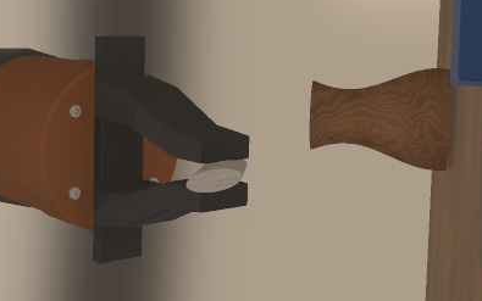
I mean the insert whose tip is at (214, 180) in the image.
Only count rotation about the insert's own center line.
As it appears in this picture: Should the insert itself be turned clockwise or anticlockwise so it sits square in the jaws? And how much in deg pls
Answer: 12 degrees clockwise

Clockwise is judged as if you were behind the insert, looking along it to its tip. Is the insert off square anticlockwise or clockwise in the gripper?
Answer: clockwise

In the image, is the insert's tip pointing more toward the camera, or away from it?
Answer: toward

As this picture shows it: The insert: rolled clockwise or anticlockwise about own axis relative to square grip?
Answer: anticlockwise

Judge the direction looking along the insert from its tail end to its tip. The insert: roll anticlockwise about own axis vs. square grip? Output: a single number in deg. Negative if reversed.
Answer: -12
